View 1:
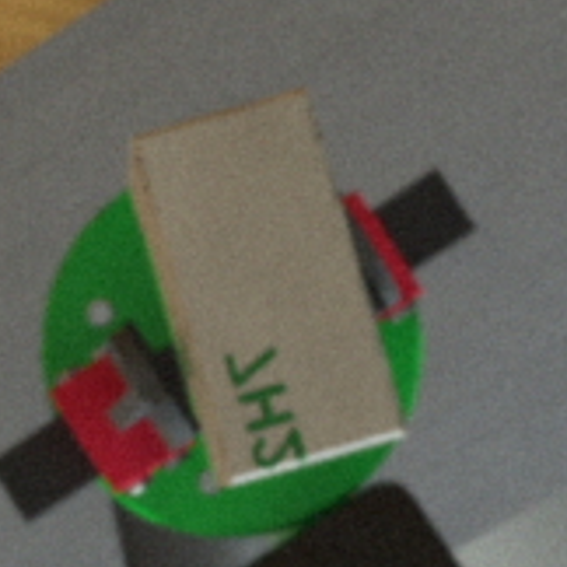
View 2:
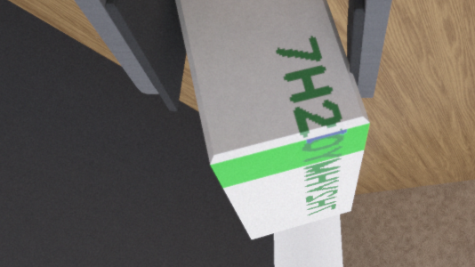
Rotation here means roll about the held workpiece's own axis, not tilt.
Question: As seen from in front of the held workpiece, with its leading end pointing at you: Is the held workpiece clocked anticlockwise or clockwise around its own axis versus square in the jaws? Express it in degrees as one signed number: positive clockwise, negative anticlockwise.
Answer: +17
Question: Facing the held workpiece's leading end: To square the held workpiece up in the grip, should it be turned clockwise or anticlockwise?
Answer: Anticlockwise
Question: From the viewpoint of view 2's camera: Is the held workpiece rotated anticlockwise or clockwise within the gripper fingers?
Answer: Anticlockwise
